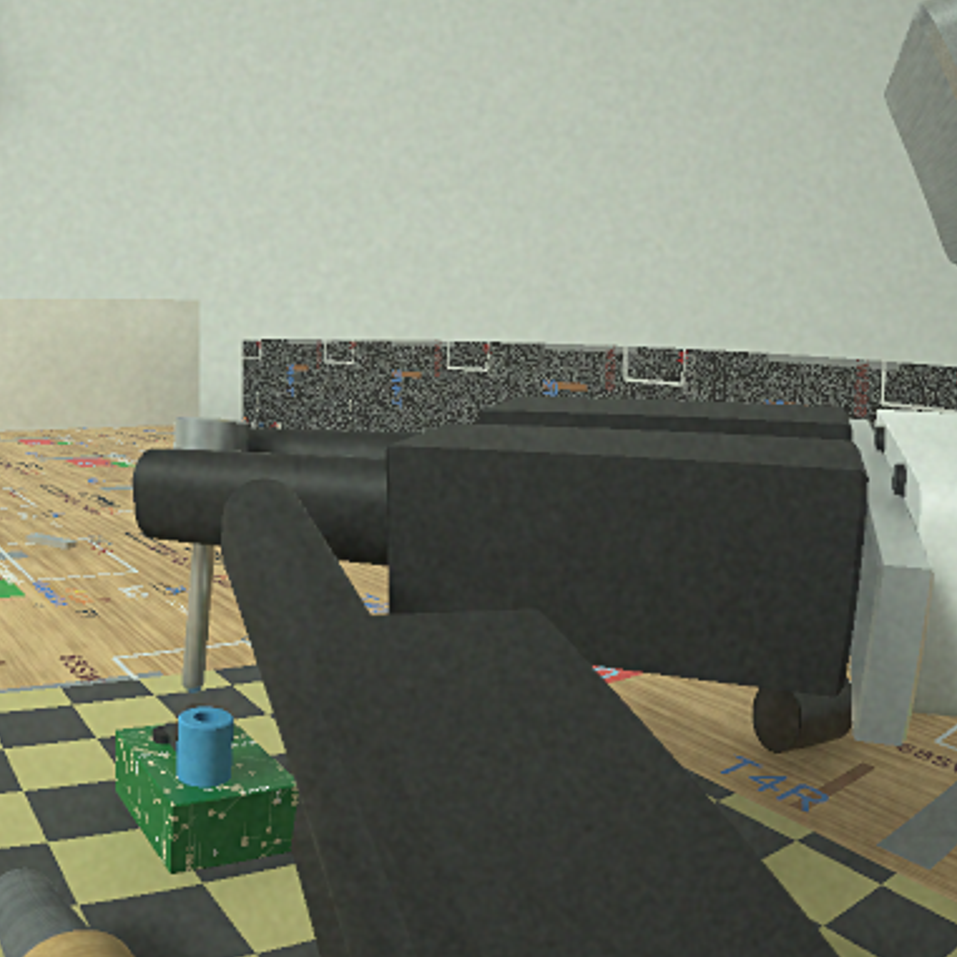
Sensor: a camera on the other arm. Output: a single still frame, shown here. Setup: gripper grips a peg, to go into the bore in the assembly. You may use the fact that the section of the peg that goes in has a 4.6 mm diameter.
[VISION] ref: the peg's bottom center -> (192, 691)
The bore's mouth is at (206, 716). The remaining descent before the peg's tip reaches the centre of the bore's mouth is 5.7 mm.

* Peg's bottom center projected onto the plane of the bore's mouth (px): (191, 717)
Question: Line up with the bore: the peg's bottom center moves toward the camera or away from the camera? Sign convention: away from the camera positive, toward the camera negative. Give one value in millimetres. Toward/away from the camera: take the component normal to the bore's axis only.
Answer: 0.4
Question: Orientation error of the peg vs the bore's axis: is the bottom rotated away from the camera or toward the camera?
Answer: Toward
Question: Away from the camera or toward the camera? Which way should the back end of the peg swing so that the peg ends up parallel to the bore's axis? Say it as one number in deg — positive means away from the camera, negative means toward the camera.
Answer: -5.6
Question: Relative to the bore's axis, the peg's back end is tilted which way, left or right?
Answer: Right
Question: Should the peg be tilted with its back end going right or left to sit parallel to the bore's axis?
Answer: Left
